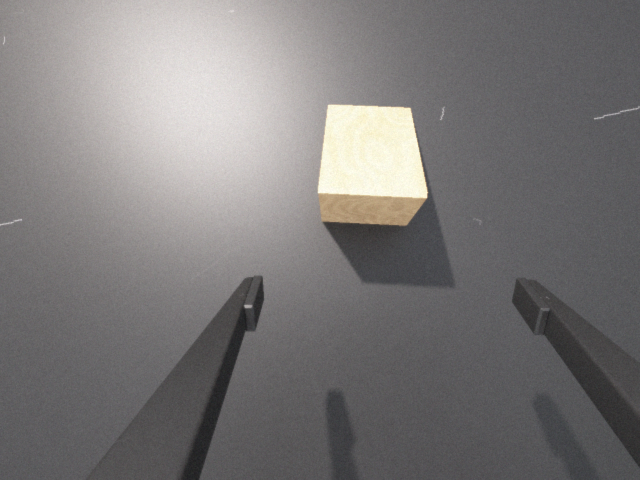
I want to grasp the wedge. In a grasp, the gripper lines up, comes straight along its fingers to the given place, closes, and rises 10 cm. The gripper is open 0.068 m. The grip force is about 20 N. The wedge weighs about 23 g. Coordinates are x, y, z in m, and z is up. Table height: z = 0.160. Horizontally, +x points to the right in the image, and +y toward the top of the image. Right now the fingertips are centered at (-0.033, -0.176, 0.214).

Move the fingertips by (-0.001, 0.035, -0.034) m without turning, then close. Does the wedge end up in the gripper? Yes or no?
Yes

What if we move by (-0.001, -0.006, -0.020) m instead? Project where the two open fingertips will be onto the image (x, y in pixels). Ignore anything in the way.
(268, 309) and (484, 311)

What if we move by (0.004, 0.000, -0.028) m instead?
(289, 293) and (492, 295)
